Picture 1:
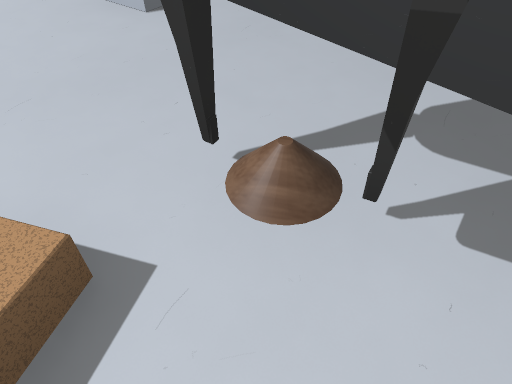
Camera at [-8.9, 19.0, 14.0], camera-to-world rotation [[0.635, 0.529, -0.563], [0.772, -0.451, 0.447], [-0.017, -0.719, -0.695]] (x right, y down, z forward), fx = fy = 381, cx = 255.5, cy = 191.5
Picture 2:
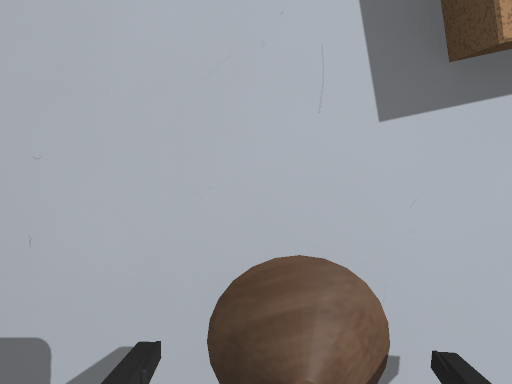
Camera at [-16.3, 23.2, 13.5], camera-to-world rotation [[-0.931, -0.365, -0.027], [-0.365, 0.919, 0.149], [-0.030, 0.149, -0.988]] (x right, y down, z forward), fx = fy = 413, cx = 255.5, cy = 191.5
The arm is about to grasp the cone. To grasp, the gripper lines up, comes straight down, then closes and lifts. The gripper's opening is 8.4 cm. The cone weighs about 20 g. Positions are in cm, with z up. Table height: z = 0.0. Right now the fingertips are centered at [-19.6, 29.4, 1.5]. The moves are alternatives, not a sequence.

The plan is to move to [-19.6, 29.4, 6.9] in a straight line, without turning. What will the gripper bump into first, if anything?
Nothing

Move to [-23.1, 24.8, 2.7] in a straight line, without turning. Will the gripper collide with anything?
No

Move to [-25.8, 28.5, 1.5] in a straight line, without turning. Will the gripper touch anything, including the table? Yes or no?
Yes
